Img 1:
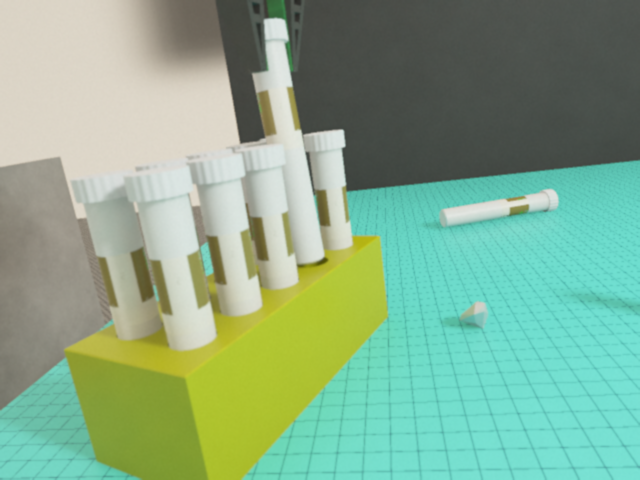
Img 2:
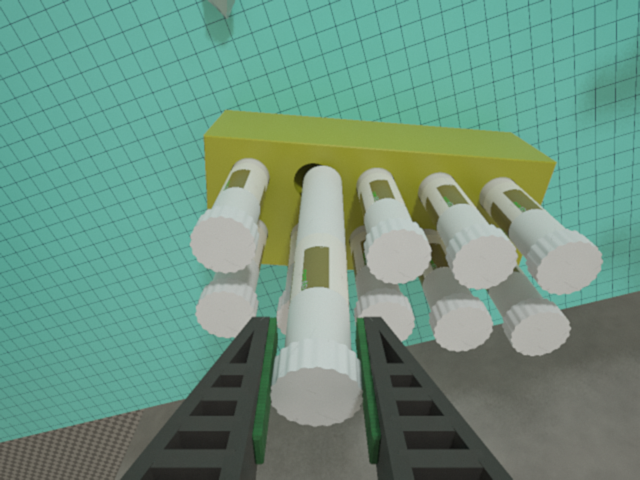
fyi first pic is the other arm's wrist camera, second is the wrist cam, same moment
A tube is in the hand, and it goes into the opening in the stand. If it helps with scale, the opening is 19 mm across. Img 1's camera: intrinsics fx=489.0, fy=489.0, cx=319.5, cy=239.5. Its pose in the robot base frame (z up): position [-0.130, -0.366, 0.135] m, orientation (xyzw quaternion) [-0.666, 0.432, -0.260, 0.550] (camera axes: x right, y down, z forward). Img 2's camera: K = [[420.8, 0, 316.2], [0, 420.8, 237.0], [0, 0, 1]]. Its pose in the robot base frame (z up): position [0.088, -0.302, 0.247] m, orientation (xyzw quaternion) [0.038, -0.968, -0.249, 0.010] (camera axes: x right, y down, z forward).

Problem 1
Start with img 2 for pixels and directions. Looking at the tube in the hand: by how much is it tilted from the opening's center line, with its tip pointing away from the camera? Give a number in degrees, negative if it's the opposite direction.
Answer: -4.1
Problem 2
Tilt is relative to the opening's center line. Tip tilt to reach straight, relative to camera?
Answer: 4.1° away from the camera.
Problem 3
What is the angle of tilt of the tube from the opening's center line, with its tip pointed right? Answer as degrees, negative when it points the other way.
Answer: +1.4
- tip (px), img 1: [307, 259]
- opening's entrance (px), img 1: [311, 261]
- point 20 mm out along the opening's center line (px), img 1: [306, 226]
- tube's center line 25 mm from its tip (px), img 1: [299, 214]
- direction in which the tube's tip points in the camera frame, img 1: [0.18, 0.96, 0.21]
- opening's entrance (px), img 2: [313, 181]
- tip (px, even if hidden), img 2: [322, 182]
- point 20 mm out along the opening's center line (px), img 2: [312, 198]
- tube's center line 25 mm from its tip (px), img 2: [321, 208]
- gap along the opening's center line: 2.7 mm
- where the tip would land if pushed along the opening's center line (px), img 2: [322, 180]
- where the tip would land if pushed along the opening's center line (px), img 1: [308, 264]
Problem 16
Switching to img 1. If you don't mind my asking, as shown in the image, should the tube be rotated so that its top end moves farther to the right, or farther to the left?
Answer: Its top end should move 2.9° farther to the right.
